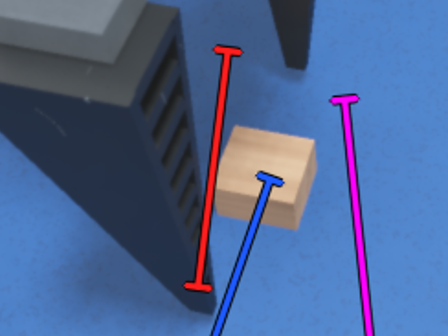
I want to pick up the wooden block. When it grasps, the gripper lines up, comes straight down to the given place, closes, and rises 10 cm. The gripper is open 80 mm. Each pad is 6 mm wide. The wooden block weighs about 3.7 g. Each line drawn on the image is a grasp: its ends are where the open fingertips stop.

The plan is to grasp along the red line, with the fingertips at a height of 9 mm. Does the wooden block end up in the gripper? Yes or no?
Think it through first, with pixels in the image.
Open fingertips: (197, 286) and (227, 50)
Way in: clear.
The fingers overlap it by 4 mm from their tips.
They meet a corner or a slope.
That's too steep for friction to hold.
Answer: No
